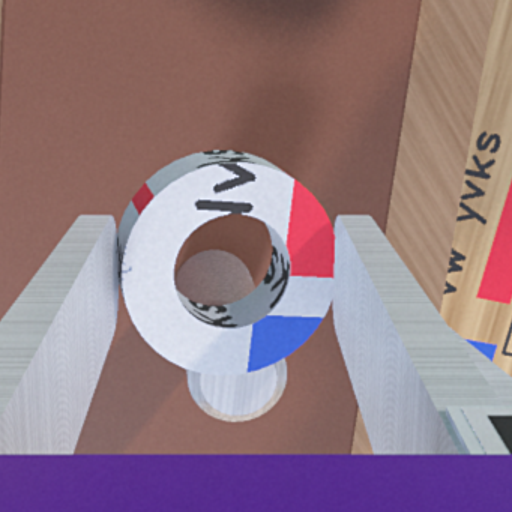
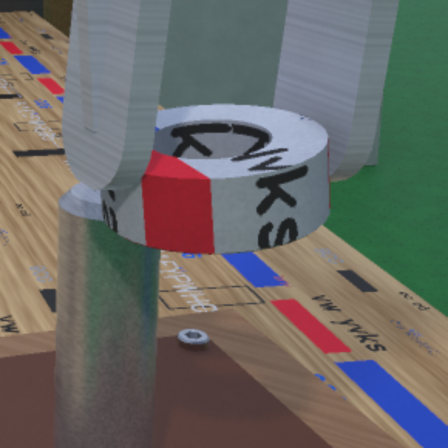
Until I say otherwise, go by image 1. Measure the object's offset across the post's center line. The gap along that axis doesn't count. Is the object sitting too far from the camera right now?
No
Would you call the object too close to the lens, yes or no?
Yes
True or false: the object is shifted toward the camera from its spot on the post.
True
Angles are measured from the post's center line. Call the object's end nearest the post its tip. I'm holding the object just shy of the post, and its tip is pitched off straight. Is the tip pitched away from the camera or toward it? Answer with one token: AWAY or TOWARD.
TOWARD
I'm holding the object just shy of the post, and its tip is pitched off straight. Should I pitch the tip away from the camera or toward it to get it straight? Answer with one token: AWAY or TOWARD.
AWAY
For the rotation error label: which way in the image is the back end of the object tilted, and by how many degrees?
Right, 6°
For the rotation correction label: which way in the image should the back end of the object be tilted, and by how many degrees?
Left, 6°
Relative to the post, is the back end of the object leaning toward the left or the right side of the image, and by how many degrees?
Toward the right side, 6 degrees
